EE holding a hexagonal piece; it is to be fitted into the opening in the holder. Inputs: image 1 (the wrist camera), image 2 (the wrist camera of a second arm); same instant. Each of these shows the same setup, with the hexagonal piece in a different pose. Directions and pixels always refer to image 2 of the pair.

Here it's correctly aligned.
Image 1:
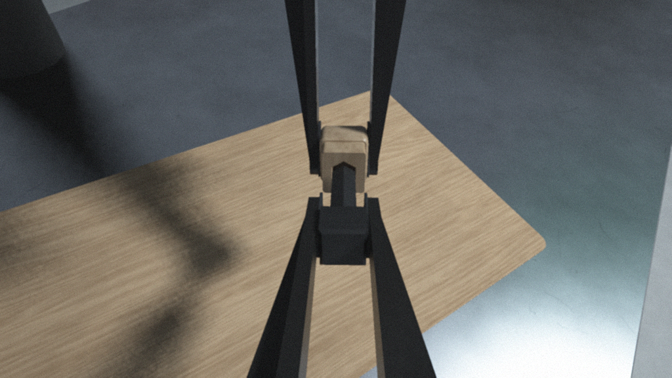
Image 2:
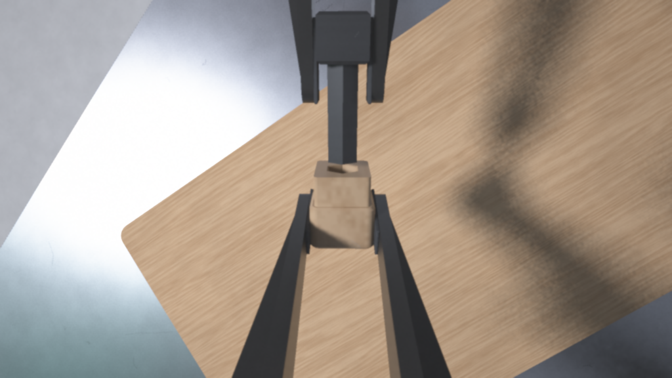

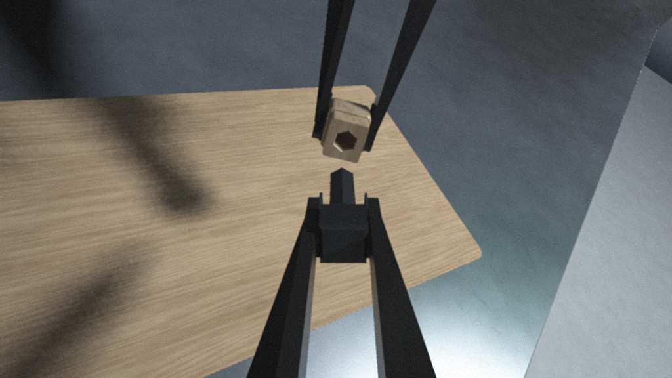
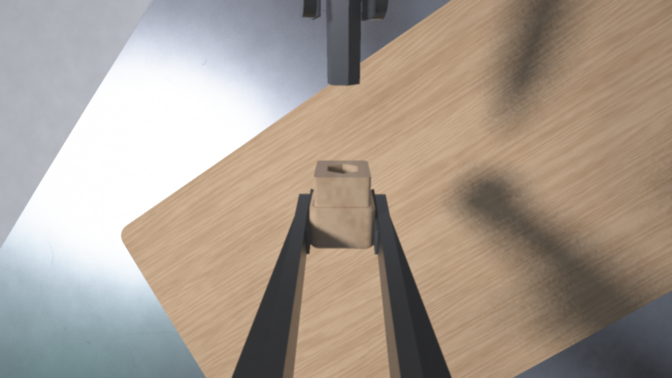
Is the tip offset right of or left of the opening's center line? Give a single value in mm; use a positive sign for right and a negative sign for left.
0.2
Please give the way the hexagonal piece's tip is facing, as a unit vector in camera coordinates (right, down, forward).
[0.01, 0.92, 0.39]
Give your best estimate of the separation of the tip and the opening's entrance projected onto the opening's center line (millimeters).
26.4

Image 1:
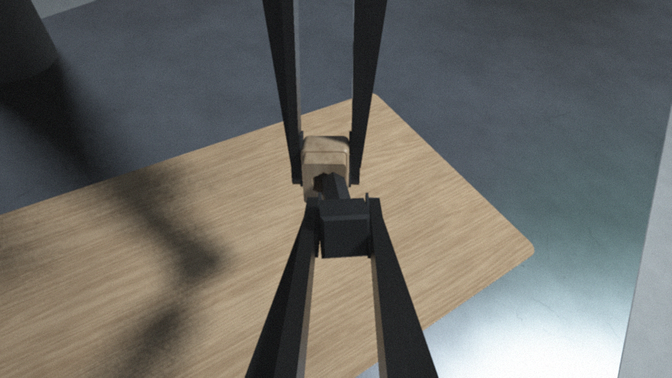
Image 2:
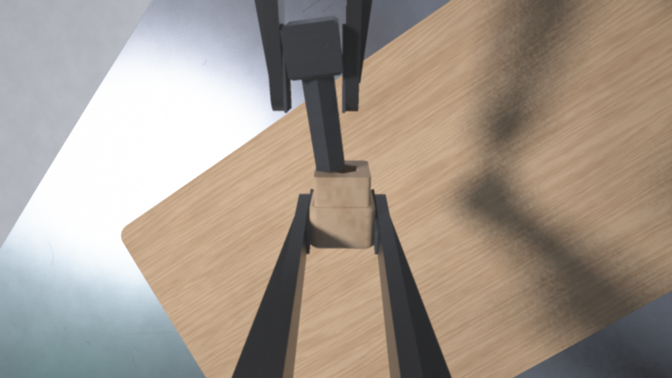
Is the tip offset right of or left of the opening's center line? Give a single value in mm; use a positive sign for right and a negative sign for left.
-3.8
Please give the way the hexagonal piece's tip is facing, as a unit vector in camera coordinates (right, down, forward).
[0.12, 0.86, 0.49]
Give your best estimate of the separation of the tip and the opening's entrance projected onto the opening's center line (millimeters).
1.1
